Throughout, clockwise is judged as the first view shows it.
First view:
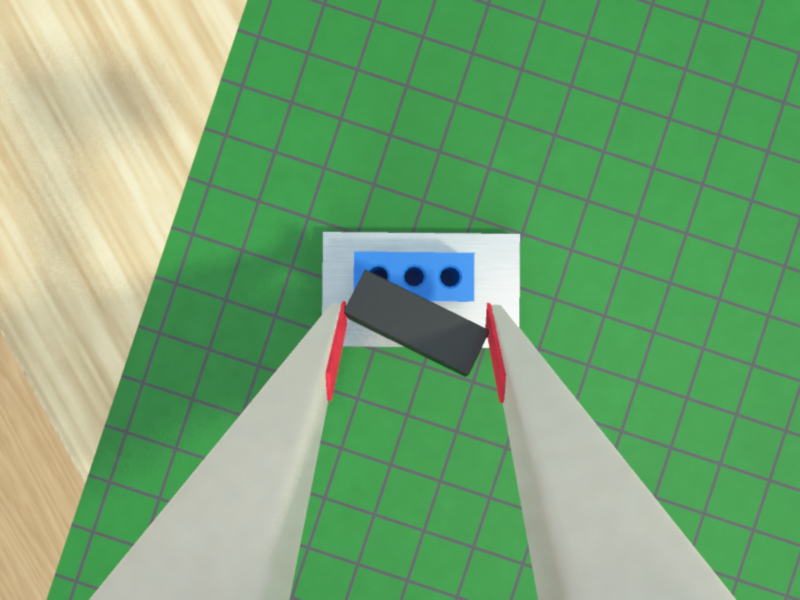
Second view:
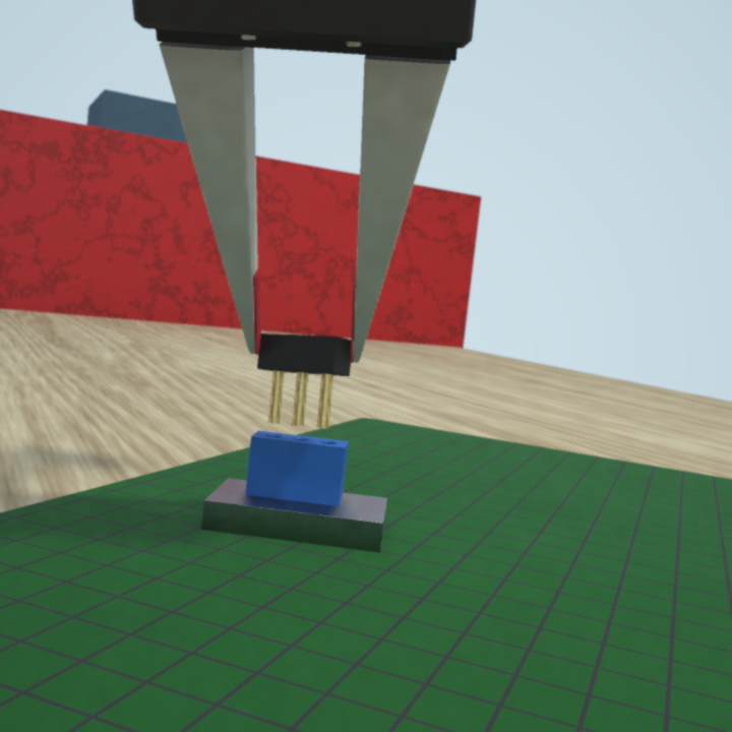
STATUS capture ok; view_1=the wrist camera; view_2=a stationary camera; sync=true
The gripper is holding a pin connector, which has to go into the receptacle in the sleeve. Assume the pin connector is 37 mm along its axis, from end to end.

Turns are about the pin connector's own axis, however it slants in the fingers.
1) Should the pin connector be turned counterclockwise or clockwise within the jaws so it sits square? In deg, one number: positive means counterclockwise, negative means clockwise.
25.8
